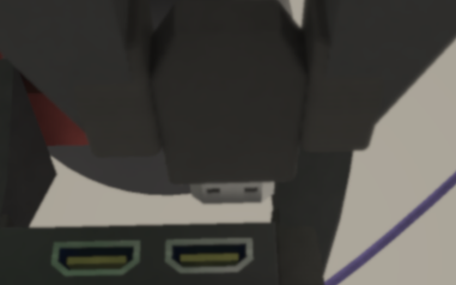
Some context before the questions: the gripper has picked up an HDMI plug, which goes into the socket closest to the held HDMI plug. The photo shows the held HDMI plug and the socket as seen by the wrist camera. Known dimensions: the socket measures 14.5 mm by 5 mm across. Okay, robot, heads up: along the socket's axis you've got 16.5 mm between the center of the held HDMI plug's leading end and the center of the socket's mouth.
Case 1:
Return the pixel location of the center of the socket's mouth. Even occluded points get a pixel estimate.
x=209, y=255
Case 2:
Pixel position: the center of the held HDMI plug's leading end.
x=232, y=193
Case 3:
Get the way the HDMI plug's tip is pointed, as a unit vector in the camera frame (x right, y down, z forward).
[0.00, 0.46, 0.89]
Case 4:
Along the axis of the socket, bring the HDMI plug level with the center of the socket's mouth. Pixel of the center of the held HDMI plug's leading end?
x=233, y=240
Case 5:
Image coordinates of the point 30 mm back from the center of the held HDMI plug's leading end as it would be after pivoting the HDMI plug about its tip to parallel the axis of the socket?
x=228, y=61
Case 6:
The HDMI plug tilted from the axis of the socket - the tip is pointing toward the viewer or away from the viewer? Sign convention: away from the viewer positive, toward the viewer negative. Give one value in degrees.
0.0
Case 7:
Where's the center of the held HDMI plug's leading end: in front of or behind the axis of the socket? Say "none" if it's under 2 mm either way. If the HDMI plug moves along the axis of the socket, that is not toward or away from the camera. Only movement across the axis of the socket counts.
behind
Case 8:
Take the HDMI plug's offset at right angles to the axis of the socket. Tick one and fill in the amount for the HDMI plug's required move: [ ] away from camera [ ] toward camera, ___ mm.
Toward camera, 3 mm
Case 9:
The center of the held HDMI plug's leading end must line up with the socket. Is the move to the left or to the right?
left
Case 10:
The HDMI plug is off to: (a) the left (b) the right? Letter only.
b
